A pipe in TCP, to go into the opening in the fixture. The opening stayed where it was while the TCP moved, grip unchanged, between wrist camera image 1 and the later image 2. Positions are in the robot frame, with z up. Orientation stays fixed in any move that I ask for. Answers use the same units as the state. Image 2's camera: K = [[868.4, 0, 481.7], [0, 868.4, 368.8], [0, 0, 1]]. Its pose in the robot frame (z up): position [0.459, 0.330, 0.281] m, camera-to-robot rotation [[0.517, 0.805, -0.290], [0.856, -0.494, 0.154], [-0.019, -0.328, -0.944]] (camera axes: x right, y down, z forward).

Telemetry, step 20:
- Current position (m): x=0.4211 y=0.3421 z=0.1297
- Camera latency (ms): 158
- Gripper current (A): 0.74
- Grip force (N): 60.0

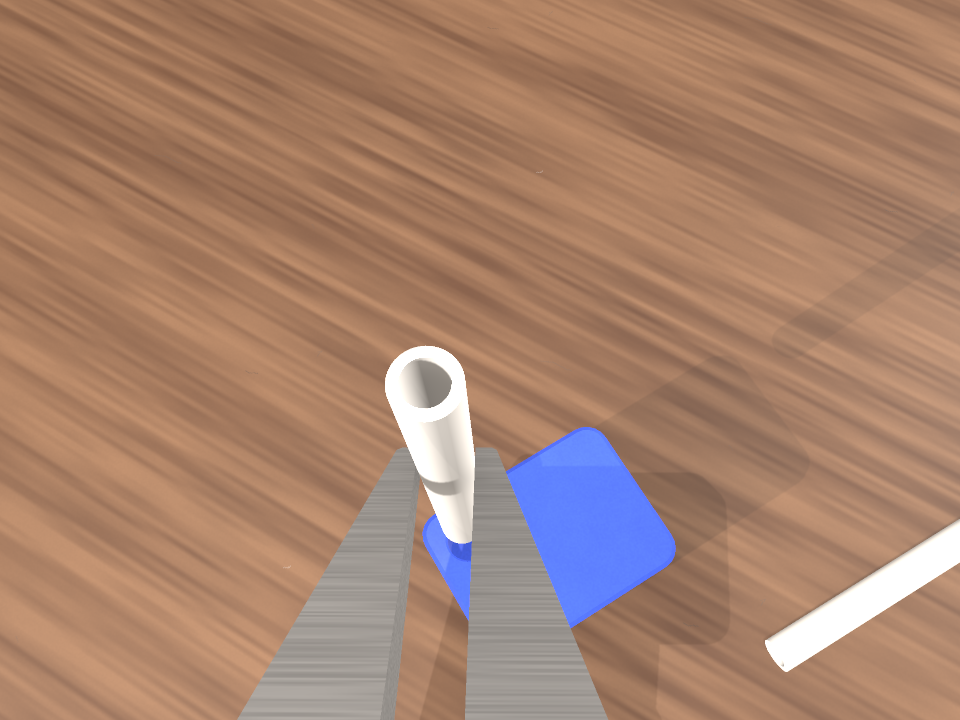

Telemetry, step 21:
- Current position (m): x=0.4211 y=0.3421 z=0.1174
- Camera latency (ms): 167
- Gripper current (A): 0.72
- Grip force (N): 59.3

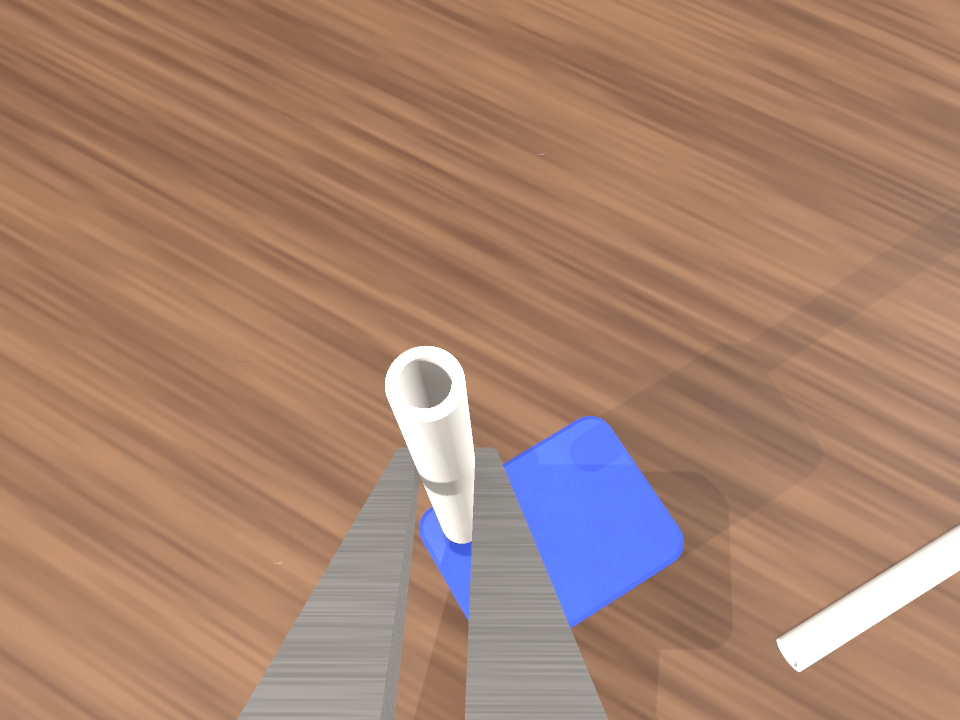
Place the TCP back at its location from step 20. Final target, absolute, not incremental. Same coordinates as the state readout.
x=0.4211 y=0.3421 z=0.1297

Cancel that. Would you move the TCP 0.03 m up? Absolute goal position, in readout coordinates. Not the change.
x=0.4211 y=0.3421 z=0.1474
